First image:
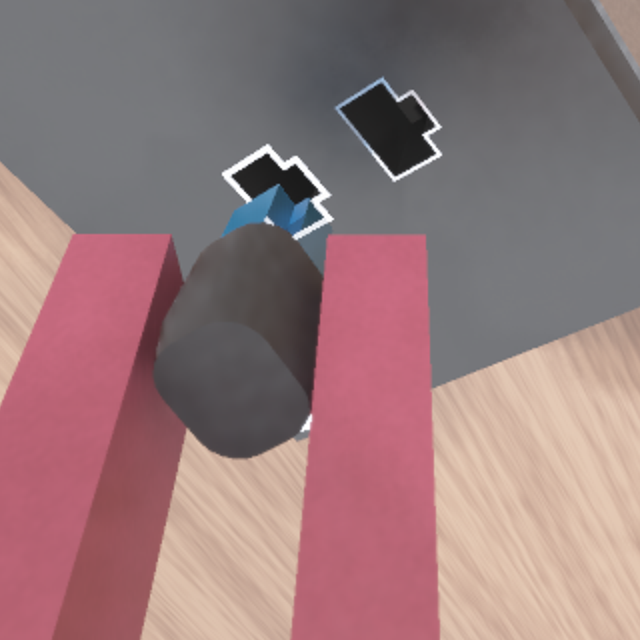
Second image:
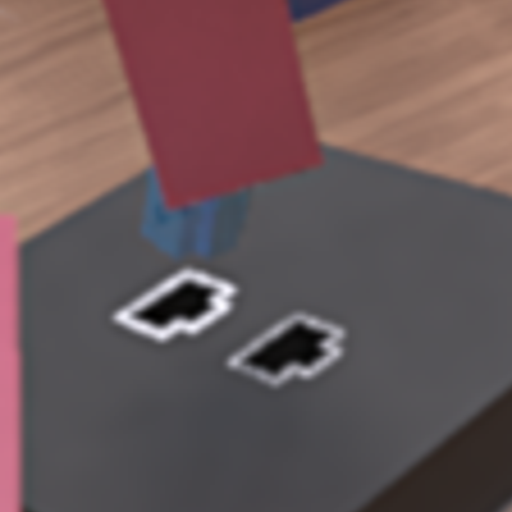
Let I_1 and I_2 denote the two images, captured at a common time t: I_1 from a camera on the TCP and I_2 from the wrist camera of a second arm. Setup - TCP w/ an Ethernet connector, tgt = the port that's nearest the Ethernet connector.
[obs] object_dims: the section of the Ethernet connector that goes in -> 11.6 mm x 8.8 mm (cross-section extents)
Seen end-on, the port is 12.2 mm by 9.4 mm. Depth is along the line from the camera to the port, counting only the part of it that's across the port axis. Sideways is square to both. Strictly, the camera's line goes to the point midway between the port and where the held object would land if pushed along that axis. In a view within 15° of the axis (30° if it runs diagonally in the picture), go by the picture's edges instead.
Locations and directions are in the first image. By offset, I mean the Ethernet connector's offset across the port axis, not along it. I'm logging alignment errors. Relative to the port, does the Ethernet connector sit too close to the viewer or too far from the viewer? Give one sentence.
It sits too close to the viewer.
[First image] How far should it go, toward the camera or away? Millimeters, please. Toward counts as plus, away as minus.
-5.1 mm
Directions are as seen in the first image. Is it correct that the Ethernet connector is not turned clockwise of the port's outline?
No
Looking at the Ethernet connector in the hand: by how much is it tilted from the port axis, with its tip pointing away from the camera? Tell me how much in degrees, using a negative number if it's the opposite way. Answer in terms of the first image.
+16
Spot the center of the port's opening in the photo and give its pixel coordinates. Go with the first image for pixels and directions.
(277, 196)
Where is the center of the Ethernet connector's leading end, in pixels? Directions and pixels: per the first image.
(284, 234)
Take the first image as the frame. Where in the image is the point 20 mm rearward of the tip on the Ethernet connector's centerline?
(259, 311)
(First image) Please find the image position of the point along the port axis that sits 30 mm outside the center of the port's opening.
(201, 346)
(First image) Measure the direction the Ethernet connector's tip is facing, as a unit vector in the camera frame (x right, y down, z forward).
[0.00, -0.39, 0.92]
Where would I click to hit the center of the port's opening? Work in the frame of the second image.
(175, 303)
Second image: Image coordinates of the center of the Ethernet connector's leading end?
(192, 233)
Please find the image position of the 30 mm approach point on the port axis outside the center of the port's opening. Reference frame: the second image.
(141, 101)
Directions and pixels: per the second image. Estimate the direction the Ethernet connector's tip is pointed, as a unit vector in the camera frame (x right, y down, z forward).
[-0.05, 0.80, 0.59]
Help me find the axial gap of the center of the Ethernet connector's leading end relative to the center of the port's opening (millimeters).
12.7
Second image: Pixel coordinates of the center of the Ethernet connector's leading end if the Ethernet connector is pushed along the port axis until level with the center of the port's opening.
(206, 317)
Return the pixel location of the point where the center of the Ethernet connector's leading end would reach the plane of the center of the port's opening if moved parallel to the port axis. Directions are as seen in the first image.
(310, 179)
